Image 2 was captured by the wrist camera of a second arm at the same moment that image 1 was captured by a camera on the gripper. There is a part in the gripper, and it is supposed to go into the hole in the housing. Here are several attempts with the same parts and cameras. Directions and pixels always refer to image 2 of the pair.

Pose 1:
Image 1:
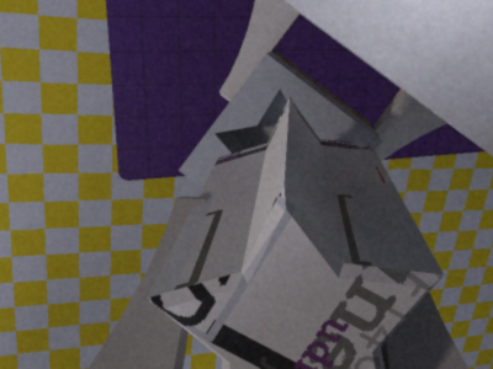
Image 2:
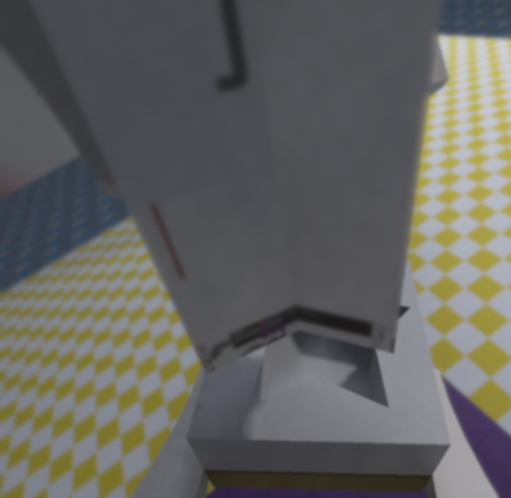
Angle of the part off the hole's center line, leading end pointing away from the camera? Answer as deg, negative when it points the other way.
-0.9
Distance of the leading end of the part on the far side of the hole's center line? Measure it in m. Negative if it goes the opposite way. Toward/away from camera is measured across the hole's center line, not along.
-0.0043
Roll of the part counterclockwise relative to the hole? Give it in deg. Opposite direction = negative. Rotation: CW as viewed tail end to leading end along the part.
6.3
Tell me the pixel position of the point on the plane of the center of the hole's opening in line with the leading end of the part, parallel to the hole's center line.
(299, 347)
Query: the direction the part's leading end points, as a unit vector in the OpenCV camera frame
[0.05, 0.76, 0.65]
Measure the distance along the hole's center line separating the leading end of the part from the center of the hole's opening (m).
0.0176

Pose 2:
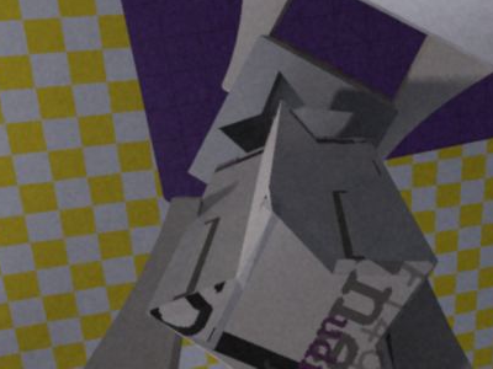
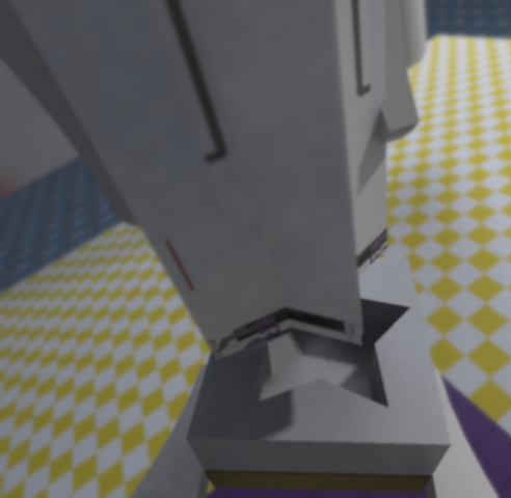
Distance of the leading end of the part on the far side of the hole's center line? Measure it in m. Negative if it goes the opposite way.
0.0030
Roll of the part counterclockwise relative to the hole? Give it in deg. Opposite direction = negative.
3.0
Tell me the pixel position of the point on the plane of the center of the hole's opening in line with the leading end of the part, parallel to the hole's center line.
(295, 316)
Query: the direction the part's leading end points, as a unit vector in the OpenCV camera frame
[0.12, 0.74, 0.66]
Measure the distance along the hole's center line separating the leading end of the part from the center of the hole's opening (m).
0.0090
